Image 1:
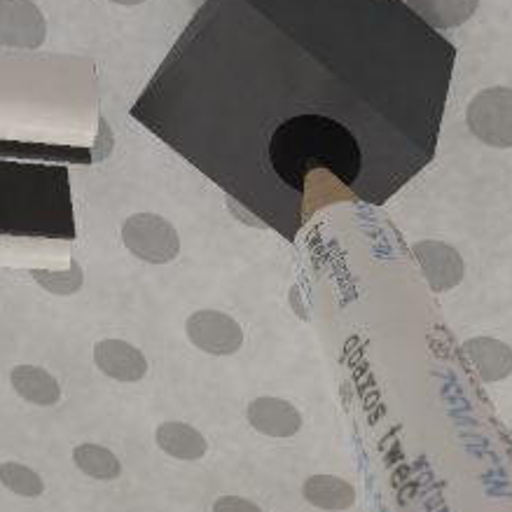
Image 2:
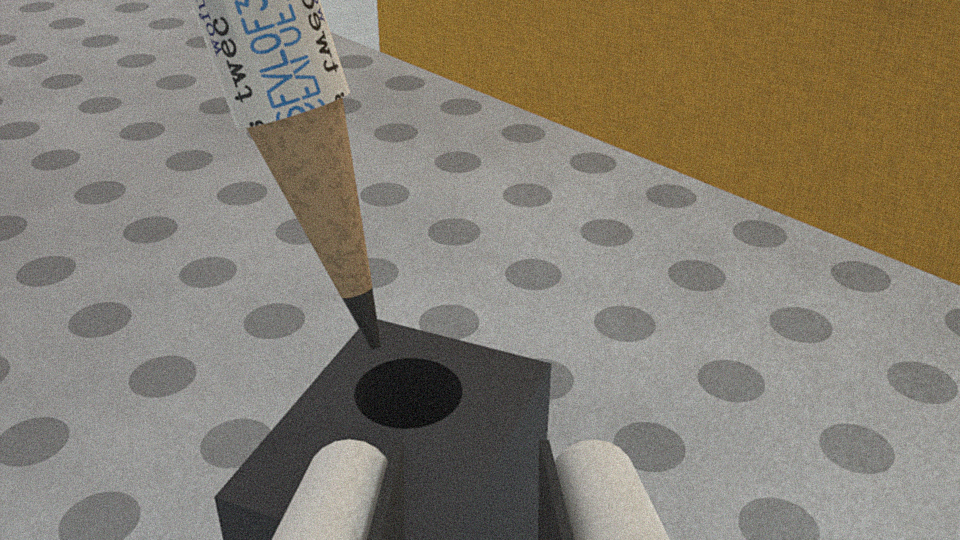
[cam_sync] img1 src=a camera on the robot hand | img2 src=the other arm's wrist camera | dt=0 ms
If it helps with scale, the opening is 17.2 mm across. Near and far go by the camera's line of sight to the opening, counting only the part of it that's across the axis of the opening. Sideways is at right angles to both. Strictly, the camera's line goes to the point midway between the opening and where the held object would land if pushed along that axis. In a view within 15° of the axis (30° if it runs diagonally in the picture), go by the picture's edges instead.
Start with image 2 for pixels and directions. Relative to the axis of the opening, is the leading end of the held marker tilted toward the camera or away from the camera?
Toward

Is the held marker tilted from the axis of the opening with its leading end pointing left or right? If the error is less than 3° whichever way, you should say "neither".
Right

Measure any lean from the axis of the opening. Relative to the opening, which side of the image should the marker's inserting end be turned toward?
Left

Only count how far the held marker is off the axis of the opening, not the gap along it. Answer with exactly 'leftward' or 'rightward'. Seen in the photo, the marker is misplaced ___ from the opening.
leftward

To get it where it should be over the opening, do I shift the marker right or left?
right

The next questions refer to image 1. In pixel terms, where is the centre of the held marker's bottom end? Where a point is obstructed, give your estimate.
x=311, y=161

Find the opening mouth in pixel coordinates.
x=314, y=155

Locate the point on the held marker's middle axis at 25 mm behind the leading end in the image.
x=334, y=218

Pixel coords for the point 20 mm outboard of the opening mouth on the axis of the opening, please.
x=291, y=217

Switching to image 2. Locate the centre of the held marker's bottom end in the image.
x=375, y=347

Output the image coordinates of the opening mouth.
x=408, y=391

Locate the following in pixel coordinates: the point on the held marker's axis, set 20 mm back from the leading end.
x=334, y=226

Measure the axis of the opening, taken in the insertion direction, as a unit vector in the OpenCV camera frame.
[0.00, 0.84, 0.55]

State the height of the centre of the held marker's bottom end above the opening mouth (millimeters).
9.1

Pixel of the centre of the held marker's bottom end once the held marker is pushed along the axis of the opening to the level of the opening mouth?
x=379, y=392

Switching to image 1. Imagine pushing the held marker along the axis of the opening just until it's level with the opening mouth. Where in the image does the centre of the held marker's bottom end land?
x=321, y=135
